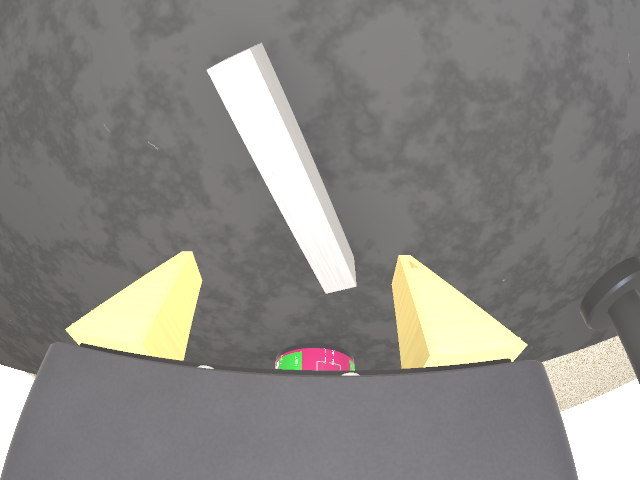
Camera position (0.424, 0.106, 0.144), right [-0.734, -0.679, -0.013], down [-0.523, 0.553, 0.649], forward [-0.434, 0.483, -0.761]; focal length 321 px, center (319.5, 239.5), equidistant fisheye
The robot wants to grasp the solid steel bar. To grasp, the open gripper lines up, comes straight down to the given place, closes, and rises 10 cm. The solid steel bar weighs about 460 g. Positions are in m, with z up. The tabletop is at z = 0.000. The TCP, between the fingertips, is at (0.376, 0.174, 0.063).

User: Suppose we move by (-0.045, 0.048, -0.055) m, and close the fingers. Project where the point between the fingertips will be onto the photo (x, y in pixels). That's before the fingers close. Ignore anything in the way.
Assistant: (306, 279)

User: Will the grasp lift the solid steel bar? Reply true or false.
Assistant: false

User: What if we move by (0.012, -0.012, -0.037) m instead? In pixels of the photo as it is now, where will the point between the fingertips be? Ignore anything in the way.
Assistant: (295, 176)

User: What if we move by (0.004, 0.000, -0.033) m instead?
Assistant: (292, 210)

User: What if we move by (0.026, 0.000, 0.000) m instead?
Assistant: (234, 231)

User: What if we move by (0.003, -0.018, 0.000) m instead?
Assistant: (321, 236)

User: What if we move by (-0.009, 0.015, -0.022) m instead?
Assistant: (292, 261)

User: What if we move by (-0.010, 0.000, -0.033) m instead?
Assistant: (316, 227)

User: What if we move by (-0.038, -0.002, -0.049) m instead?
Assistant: (359, 234)

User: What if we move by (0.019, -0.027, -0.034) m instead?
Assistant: (307, 146)
